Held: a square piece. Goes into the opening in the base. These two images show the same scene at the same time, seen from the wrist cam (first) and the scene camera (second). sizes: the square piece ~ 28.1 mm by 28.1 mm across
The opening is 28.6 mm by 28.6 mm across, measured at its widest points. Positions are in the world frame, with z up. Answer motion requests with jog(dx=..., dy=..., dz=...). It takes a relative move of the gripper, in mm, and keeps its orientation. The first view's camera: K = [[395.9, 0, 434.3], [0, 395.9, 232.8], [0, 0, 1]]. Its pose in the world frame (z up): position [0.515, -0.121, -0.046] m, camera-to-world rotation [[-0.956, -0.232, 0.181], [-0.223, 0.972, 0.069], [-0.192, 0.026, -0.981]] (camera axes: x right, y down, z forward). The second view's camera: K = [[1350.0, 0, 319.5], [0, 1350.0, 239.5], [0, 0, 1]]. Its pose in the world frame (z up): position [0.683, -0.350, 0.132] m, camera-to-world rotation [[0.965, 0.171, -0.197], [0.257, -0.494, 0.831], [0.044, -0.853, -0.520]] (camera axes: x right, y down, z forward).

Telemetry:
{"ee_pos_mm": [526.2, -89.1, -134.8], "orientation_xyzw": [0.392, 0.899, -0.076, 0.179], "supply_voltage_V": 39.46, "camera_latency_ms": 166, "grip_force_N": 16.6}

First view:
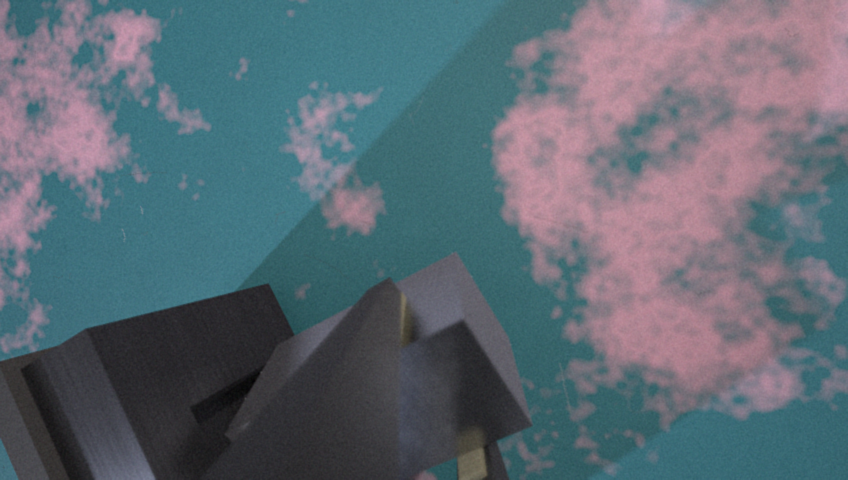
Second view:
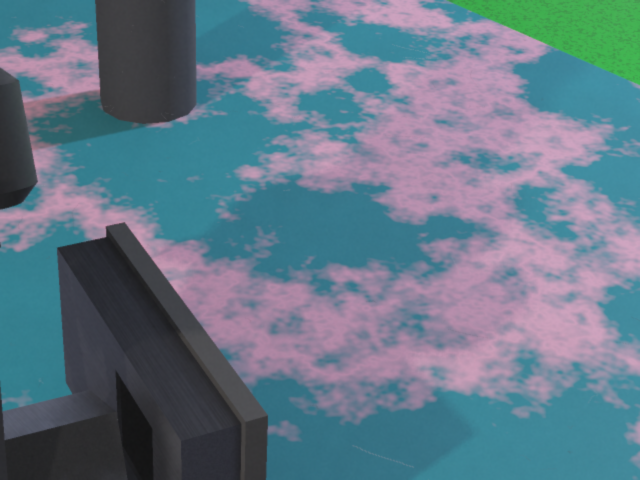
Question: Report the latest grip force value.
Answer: 16.6 N
